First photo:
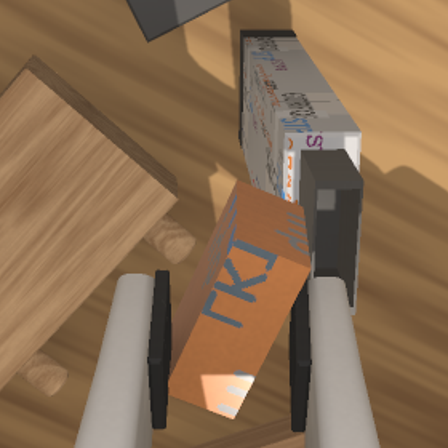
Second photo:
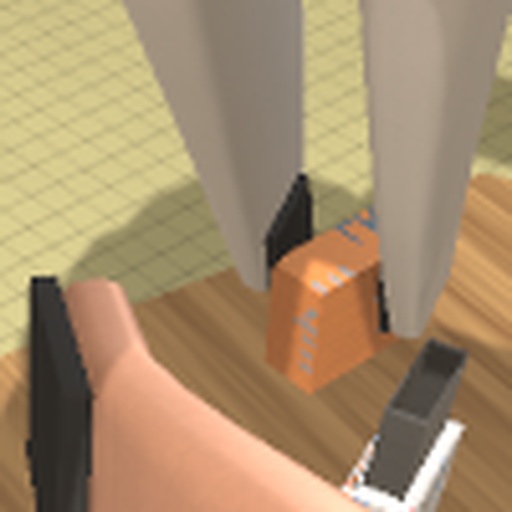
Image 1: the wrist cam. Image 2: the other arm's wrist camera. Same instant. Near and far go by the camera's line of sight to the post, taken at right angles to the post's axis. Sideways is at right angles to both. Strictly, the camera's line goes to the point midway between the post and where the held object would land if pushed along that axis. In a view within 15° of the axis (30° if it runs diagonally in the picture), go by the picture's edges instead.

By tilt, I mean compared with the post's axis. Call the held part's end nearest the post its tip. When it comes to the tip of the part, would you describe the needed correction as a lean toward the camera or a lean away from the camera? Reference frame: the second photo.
Toward
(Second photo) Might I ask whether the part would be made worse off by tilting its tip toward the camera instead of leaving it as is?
No
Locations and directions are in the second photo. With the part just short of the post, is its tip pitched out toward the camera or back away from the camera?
Back away from the camera
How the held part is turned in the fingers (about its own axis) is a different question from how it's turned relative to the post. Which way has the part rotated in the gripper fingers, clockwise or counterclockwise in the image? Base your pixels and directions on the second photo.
Clockwise
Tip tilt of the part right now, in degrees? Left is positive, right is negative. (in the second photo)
-4.6°
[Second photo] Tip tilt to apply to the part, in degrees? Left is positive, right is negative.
+4.6°
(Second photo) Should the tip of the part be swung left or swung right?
It should be swung left.
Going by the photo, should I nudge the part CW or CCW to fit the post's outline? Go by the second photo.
Nudge it 22.7° CCW.
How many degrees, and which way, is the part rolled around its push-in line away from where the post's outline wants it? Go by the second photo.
22.7° clockwise.
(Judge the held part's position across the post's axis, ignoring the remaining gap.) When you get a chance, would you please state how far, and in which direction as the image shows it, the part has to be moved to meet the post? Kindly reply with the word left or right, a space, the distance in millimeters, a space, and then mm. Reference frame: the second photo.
right 13.7 mm
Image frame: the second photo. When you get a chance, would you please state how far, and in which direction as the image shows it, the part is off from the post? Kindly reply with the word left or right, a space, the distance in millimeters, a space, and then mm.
left 13.7 mm
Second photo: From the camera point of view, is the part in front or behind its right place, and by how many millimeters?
Behind, 1.2 mm
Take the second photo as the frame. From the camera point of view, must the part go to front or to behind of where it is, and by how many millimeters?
To front, 1.2 mm
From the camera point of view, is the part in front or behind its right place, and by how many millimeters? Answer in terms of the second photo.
Behind, 1.2 mm
